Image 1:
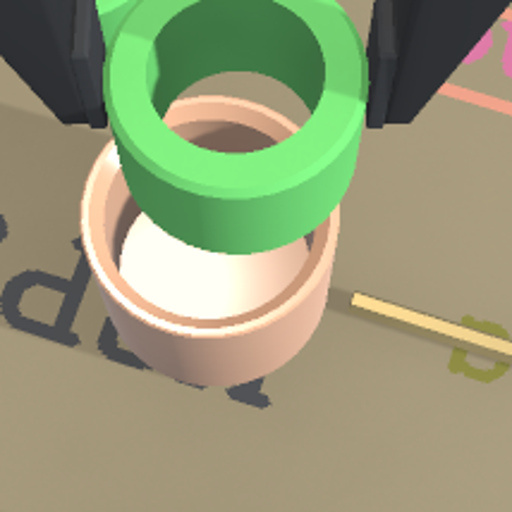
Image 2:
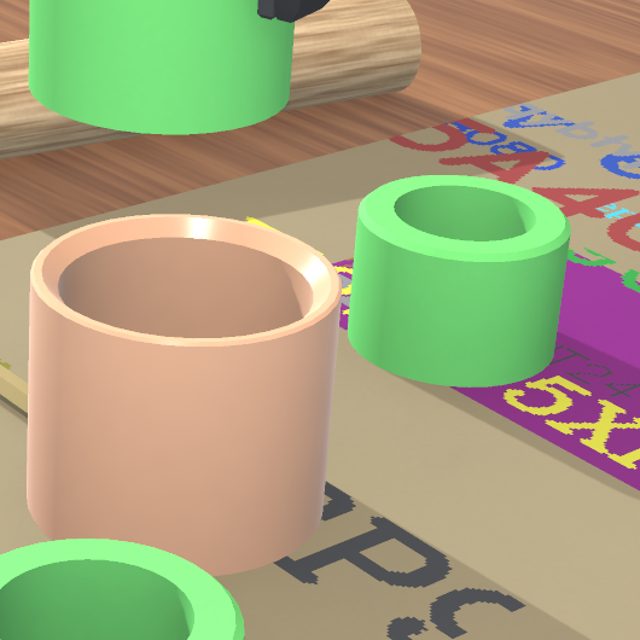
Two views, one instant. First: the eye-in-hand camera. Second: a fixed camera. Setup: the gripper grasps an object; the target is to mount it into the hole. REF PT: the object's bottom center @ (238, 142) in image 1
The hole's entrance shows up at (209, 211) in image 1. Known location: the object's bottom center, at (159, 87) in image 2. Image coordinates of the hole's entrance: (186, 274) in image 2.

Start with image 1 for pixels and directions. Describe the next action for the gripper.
Move the object 4.6 mm left and 0.7 mm towards the camera. Then slide it straight in.
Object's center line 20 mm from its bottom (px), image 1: (235, 73)
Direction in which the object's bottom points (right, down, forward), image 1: [0.00, 0.33, 0.94]
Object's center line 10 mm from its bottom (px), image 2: (162, 5)
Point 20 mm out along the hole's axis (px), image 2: (194, 120)
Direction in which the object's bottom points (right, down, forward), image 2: [-0.05, 0.89, 0.45]
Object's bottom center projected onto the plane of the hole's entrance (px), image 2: (151, 266)
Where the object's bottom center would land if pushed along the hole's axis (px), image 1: (240, 205)
